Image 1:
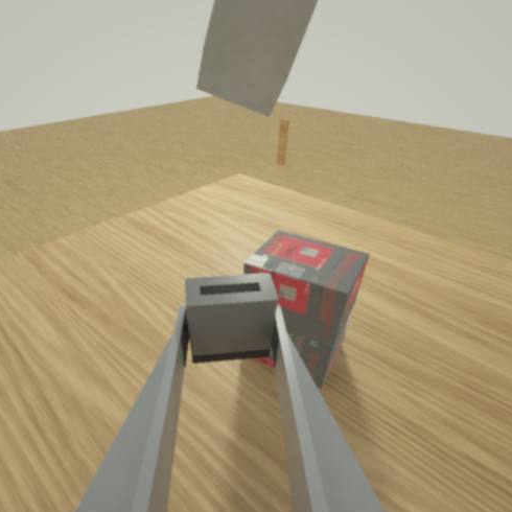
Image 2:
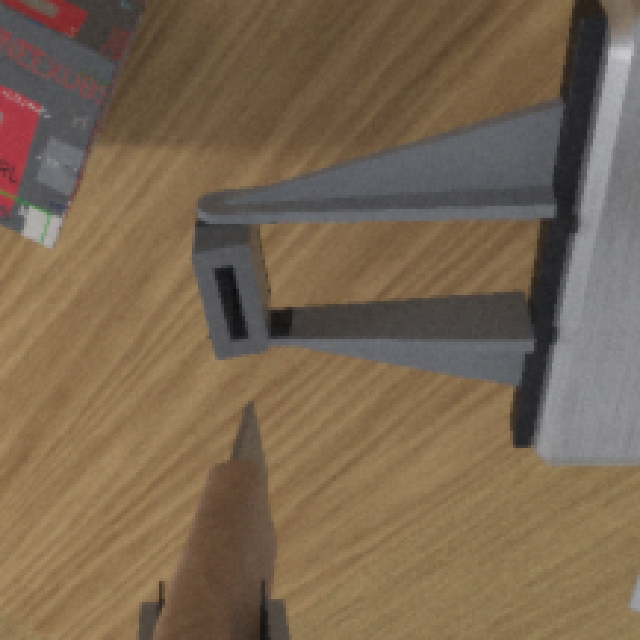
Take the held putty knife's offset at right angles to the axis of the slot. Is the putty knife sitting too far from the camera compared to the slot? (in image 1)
No

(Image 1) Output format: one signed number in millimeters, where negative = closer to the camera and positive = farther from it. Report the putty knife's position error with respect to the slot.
-8.9

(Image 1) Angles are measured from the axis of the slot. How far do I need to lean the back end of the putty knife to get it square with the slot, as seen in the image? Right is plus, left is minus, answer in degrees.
-19°
